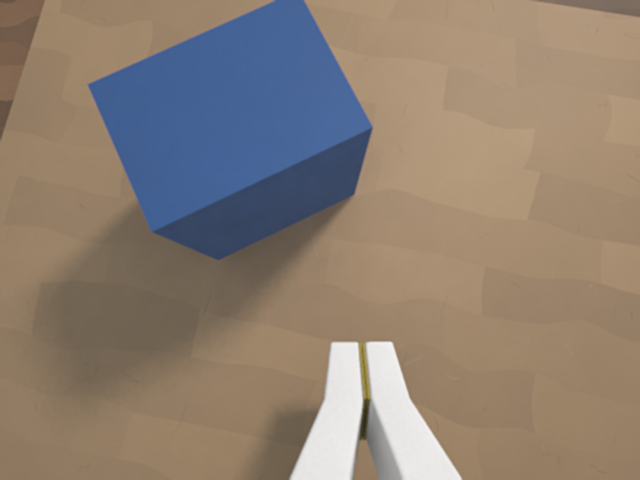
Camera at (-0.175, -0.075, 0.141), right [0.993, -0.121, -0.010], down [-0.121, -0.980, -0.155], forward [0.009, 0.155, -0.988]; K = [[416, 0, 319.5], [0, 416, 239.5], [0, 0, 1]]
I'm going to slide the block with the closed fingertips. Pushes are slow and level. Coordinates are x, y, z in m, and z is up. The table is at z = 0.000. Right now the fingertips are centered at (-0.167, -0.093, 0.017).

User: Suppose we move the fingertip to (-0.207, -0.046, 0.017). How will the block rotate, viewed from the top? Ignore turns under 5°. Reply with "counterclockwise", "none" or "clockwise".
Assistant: clockwise

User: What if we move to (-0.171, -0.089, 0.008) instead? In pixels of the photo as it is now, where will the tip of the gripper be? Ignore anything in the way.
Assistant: (341, 347)

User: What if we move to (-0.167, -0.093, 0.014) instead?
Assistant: (358, 362)

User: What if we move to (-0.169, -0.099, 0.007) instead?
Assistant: (355, 380)

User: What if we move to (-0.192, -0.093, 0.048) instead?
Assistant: (256, 400)
